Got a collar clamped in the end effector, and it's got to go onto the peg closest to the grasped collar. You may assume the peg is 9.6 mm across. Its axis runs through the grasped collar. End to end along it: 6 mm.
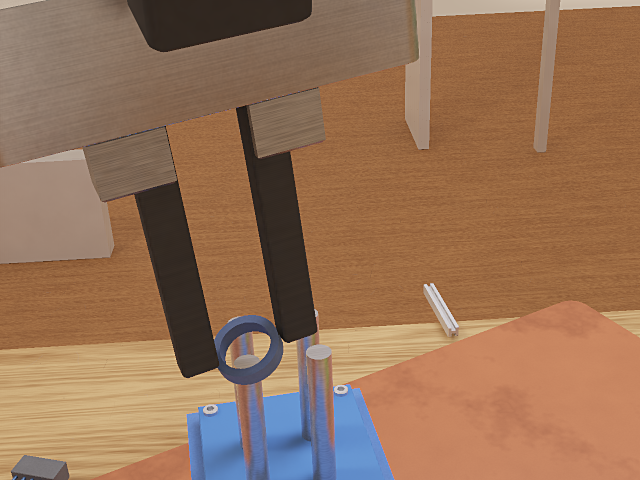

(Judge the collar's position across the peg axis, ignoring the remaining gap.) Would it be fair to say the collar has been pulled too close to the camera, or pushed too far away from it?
pulled
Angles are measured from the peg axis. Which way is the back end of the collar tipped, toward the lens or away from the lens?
Toward the lens
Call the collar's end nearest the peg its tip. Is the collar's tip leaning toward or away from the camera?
It's leaning away from the camera.
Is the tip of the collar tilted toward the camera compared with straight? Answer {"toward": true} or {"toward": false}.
{"toward": false}
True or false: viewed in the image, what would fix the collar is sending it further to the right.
False
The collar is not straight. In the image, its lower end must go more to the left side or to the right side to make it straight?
left
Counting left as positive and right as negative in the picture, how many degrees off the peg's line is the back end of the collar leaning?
15°
